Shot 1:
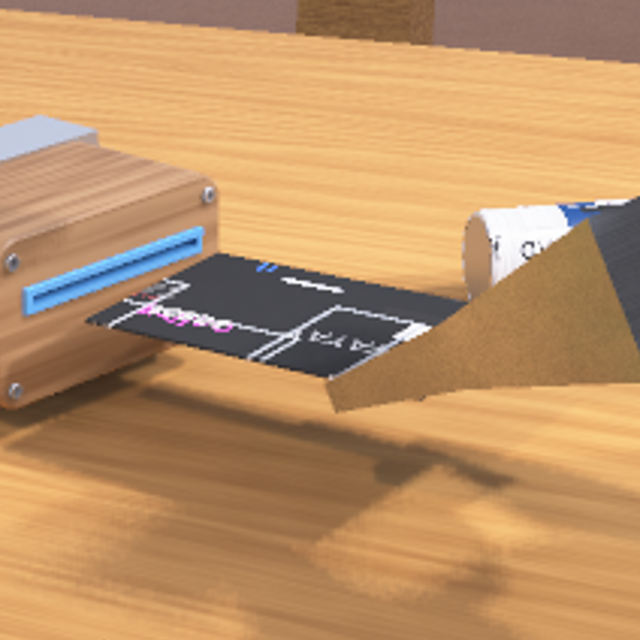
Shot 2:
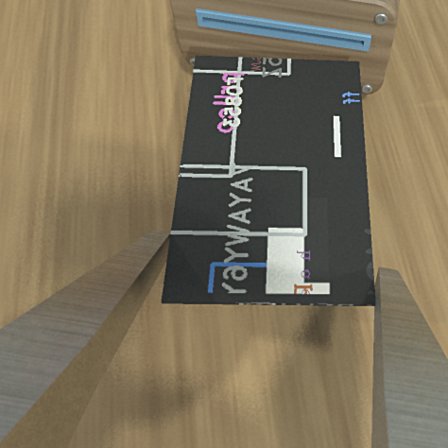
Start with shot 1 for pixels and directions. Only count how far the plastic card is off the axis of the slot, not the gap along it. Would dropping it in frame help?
No

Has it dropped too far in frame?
Yes

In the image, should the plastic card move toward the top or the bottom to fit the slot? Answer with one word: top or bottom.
top

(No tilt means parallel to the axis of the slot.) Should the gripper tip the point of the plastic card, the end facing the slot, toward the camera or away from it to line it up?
Away from it

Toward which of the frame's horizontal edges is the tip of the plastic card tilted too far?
Toward the bottom edge

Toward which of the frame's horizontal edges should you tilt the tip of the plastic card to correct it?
Toward the top edge

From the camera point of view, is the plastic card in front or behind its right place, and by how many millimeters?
Behind, 1.0 mm

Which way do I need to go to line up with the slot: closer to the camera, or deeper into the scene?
Closer to the camera.
